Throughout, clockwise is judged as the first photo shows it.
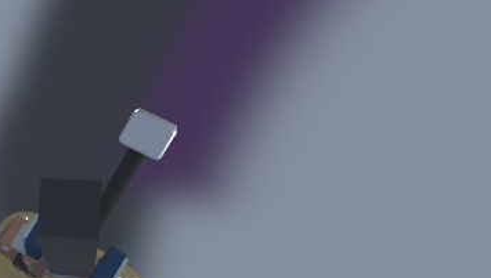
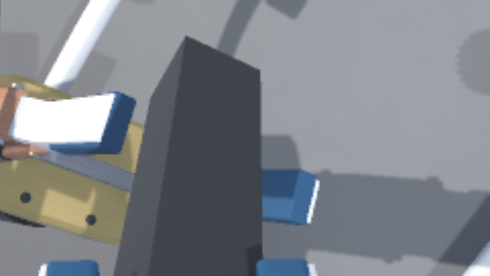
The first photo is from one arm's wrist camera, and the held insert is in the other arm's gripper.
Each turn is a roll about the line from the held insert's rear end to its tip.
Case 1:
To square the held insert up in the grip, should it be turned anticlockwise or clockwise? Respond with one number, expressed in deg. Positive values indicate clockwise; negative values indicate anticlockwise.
26
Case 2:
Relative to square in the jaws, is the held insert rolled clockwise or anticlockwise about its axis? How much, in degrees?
Anticlockwise, 26 degrees
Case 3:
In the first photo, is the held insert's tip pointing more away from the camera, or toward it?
Toward
